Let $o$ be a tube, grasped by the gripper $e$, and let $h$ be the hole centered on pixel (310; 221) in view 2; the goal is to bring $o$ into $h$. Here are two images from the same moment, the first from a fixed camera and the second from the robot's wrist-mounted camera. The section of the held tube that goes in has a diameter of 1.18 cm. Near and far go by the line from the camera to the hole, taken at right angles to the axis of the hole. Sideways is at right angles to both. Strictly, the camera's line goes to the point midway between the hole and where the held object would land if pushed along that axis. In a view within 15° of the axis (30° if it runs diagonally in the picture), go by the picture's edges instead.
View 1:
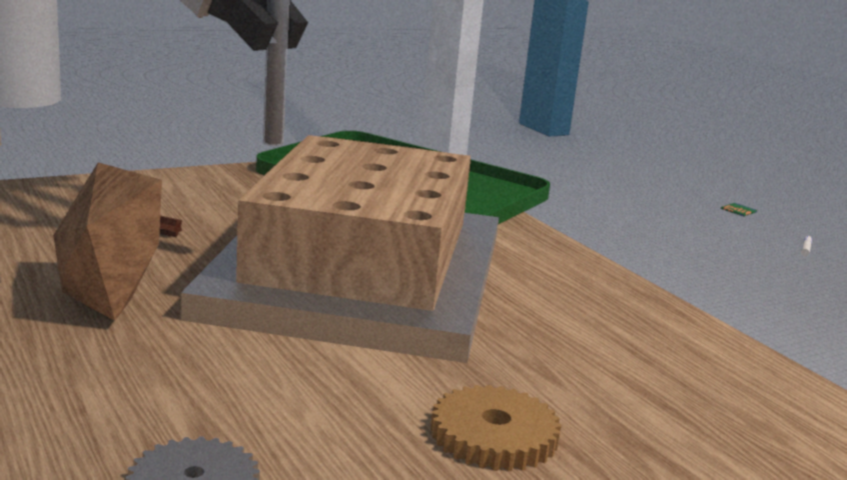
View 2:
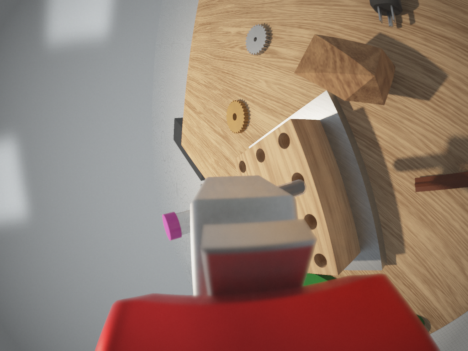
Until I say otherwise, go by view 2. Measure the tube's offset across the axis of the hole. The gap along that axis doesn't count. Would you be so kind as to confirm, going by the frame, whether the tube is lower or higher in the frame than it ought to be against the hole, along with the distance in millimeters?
Higher, 30.0 mm
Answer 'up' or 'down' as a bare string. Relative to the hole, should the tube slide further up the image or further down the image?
down
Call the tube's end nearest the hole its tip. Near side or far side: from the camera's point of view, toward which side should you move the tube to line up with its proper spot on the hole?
Far side
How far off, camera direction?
20.6 mm too close to the camera.
